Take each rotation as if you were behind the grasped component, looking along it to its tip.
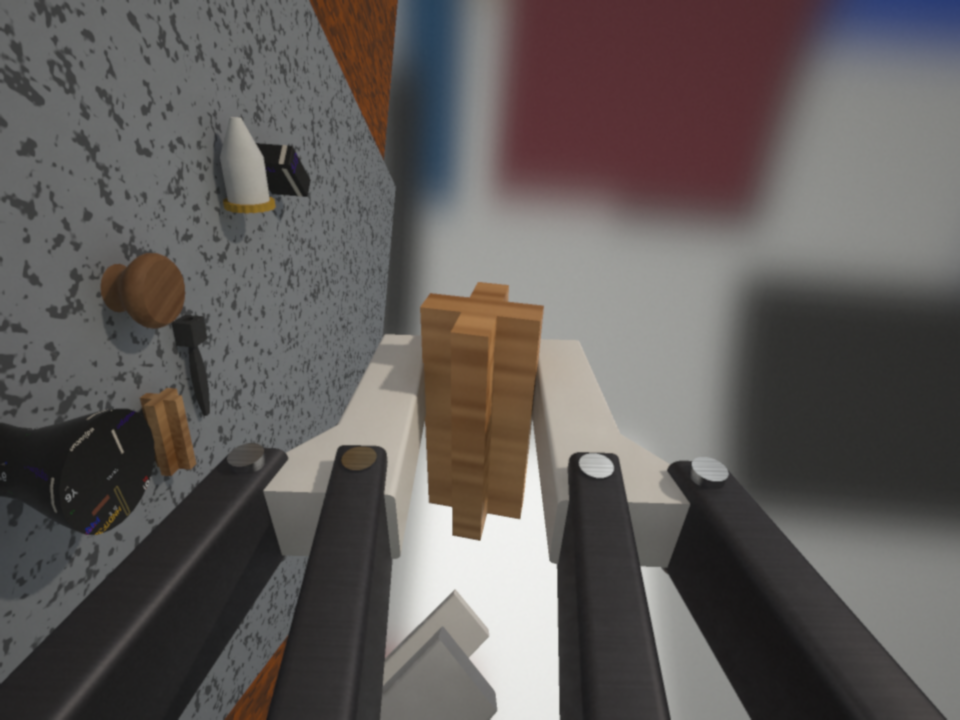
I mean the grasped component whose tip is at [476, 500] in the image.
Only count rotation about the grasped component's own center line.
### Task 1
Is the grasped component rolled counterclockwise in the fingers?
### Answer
No
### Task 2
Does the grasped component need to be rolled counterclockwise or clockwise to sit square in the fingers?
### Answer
Counterclockwise
